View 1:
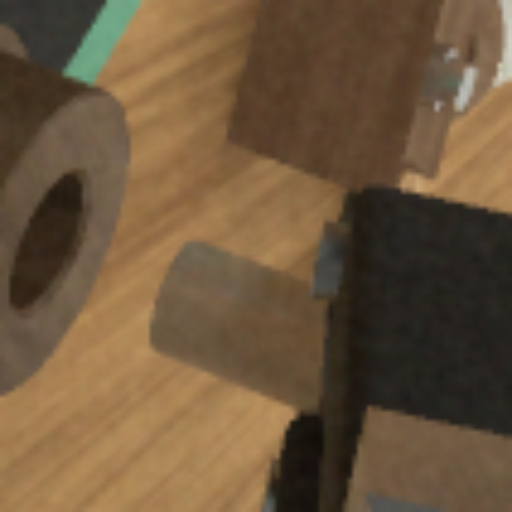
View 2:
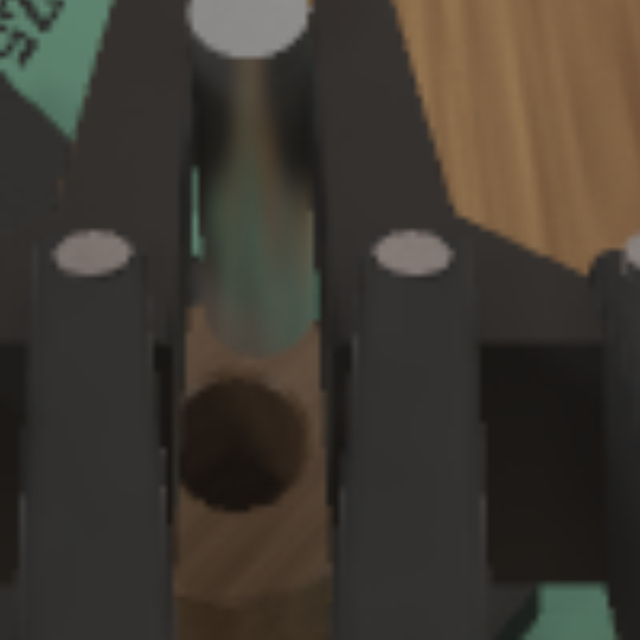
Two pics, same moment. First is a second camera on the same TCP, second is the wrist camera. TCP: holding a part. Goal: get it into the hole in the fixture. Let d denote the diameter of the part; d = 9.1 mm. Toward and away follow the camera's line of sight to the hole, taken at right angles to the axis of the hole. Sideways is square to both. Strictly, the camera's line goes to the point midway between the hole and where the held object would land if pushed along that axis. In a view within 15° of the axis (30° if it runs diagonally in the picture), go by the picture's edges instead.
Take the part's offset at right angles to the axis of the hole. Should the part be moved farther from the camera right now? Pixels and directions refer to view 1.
No
